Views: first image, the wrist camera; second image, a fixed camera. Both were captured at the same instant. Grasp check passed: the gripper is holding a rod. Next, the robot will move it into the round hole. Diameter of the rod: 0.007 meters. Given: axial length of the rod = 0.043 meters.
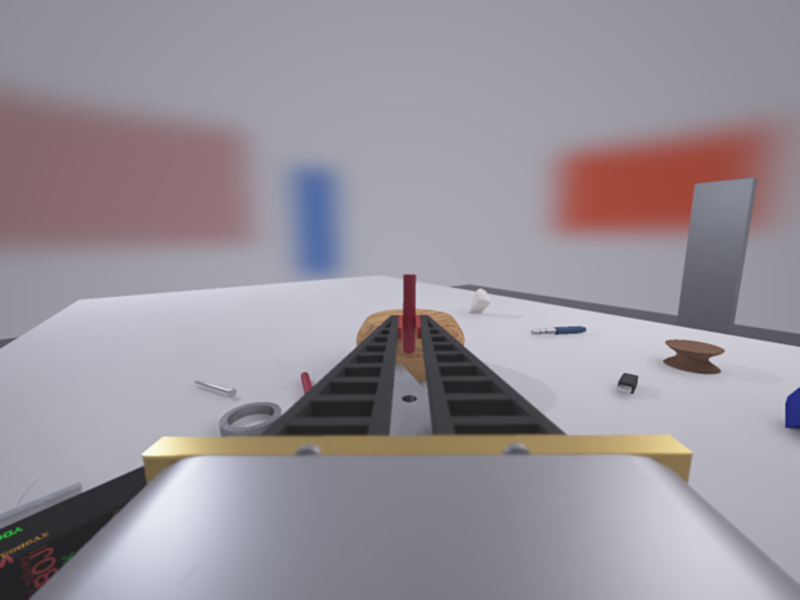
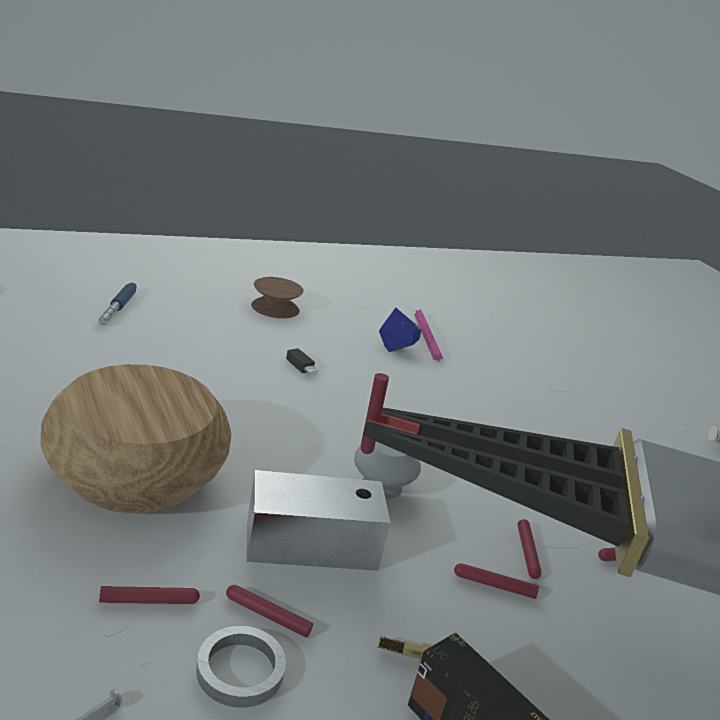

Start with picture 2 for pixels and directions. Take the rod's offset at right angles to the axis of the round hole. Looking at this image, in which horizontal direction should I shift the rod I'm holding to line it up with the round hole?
To the right.
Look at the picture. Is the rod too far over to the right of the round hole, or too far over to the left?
left
